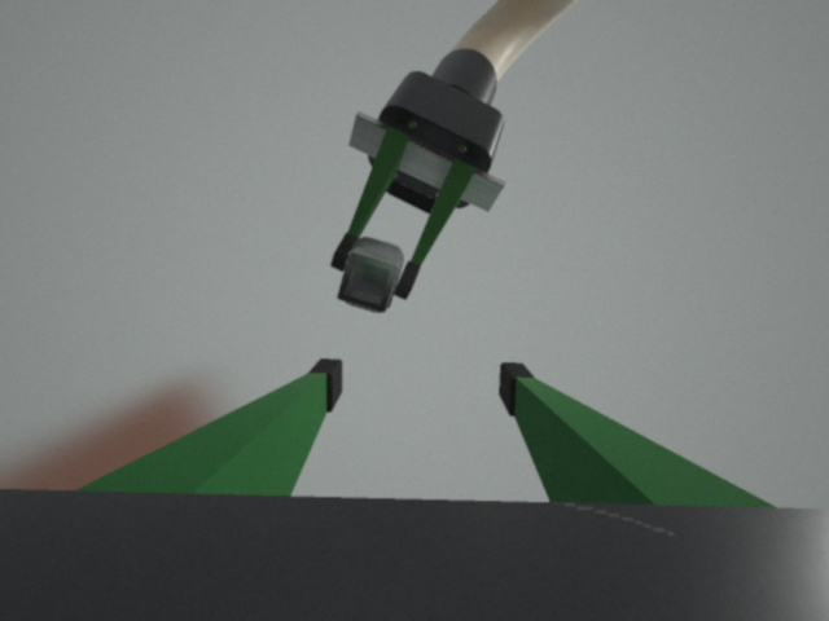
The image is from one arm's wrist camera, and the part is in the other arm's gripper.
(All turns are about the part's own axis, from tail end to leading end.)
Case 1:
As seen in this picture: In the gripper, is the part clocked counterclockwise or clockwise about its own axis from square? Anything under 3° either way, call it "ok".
counterclockwise
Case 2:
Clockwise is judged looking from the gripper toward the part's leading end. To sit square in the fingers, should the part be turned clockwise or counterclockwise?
counterclockwise
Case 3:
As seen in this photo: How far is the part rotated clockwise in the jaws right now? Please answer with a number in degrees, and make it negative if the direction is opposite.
-8
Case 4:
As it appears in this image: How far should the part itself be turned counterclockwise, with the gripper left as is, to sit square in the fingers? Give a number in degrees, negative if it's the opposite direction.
-8
